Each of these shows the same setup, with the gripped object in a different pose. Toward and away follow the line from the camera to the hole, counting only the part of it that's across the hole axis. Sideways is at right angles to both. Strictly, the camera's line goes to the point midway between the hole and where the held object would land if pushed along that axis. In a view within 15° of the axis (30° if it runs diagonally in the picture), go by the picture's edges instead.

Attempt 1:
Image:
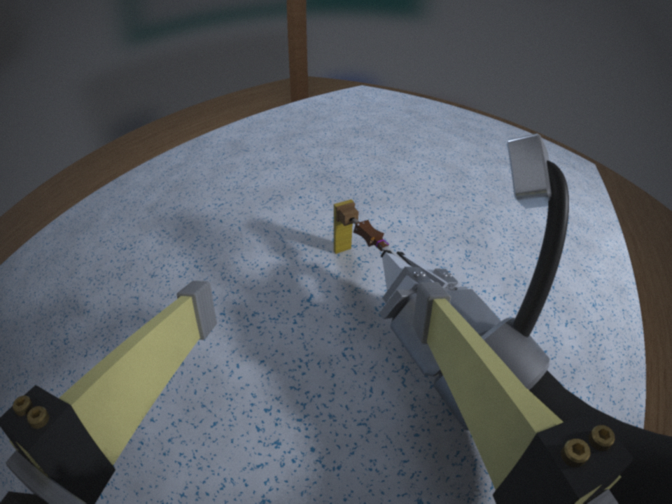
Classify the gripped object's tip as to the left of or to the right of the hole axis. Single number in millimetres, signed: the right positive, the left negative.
1
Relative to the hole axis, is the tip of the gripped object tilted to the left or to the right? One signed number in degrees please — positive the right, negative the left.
-6.3
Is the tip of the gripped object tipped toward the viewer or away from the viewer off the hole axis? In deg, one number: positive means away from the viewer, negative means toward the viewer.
-7.6
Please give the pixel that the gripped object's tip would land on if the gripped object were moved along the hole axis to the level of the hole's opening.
(353, 219)

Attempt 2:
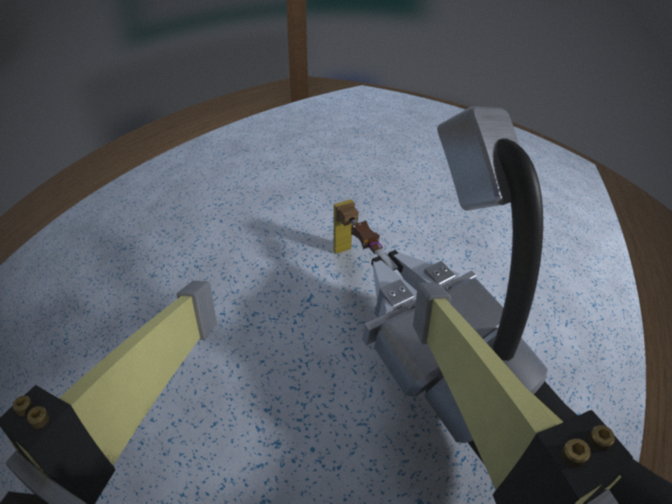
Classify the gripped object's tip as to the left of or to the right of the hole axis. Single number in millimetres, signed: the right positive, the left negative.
0
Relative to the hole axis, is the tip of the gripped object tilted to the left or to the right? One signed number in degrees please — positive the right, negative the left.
0.0
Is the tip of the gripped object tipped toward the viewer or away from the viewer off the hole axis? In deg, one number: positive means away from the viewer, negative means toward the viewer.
0.0
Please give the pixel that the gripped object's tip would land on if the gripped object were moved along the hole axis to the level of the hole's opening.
(351, 219)

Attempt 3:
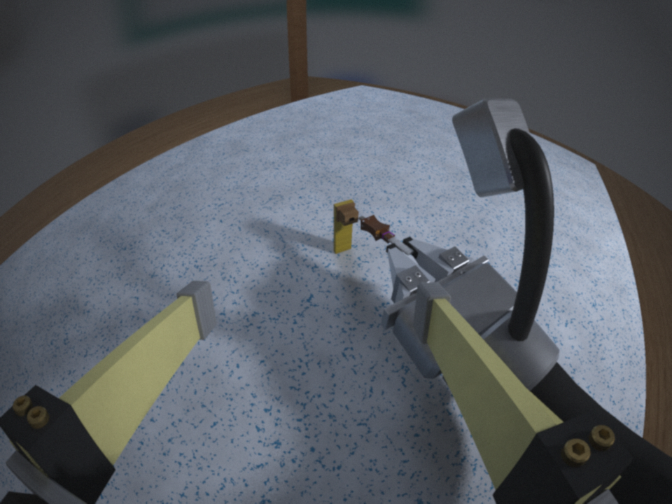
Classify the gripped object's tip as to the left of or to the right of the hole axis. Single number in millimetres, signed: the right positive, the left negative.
7
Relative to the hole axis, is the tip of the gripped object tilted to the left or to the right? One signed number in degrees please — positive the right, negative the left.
-9.3
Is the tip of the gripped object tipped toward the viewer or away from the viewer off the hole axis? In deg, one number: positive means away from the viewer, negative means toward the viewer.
2.1
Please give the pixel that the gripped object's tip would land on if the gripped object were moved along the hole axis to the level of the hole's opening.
(360, 217)

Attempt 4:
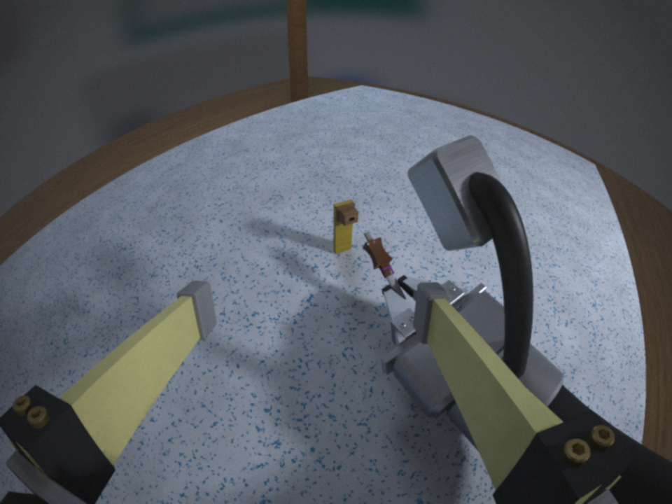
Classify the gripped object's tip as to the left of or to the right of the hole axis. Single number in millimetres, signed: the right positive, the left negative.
2
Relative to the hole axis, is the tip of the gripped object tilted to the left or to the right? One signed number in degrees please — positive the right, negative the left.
11.2
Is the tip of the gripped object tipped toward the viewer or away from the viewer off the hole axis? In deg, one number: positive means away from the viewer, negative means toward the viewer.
-18.5
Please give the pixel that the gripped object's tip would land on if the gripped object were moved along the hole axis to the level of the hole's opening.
(353, 218)

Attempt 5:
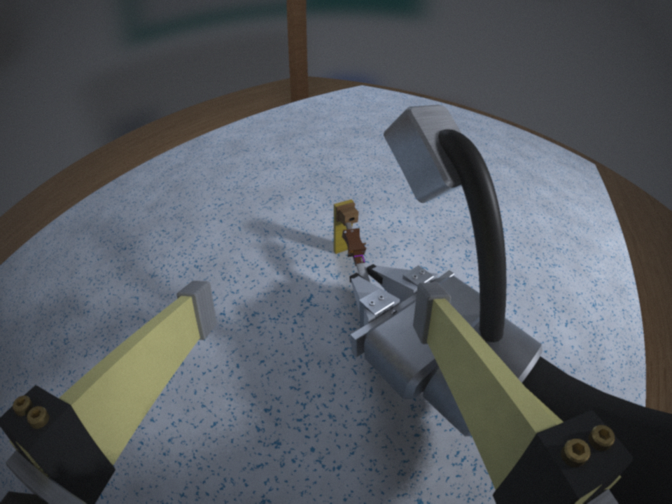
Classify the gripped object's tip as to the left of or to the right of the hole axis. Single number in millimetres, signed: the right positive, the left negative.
-5
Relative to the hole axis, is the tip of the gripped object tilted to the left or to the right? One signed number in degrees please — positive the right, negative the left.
18.7
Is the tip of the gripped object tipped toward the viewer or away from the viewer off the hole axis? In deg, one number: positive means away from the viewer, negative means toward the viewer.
-5.8
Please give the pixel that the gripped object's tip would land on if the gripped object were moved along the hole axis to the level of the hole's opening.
(347, 222)

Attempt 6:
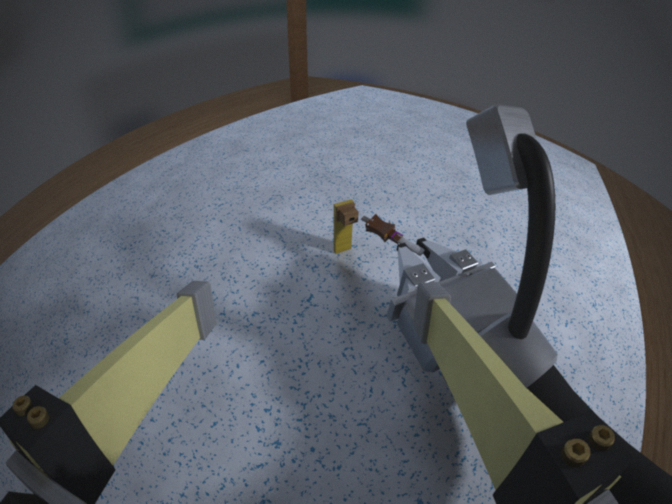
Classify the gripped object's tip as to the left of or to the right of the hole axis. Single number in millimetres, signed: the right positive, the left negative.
9
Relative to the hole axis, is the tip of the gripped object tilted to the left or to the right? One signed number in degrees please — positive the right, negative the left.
-15.7
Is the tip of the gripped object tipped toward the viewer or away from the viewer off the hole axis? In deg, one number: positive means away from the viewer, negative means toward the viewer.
-11.2
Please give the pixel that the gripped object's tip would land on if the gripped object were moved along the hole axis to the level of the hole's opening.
(361, 216)

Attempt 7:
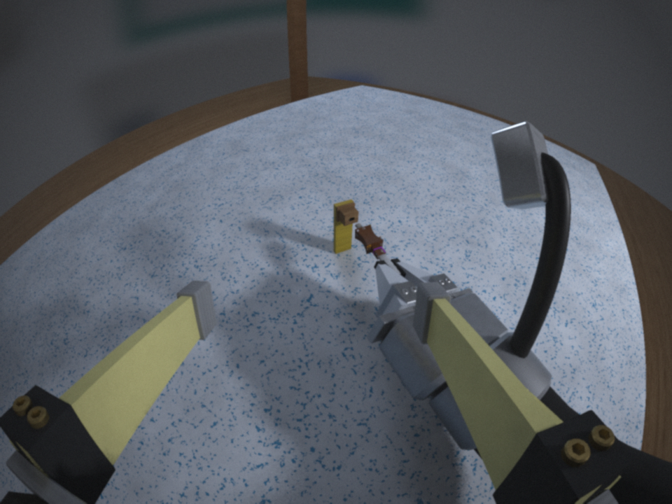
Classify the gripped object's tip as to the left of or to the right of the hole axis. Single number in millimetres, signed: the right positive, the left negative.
1
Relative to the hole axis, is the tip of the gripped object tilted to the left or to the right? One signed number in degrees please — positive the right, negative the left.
2.1
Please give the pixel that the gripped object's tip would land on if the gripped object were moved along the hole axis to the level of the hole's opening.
(353, 219)

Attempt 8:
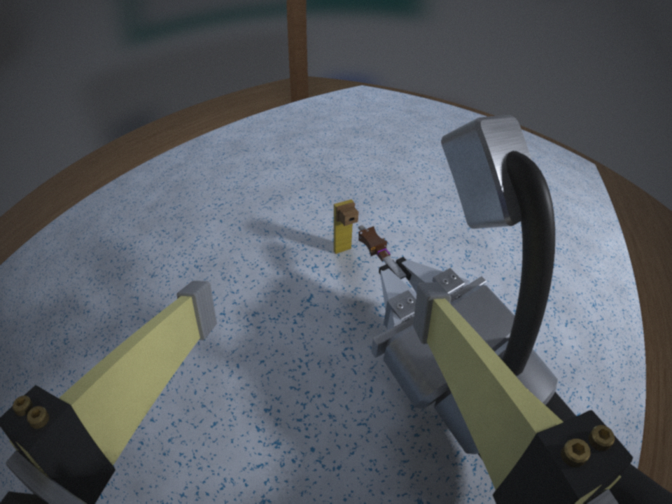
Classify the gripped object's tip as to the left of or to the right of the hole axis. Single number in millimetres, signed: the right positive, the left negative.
2
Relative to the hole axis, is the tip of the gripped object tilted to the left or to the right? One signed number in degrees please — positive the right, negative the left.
0.8
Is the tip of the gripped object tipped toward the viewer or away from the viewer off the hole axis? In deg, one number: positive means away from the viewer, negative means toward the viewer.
0.6
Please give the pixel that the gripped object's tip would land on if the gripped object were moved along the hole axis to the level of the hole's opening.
(353, 218)
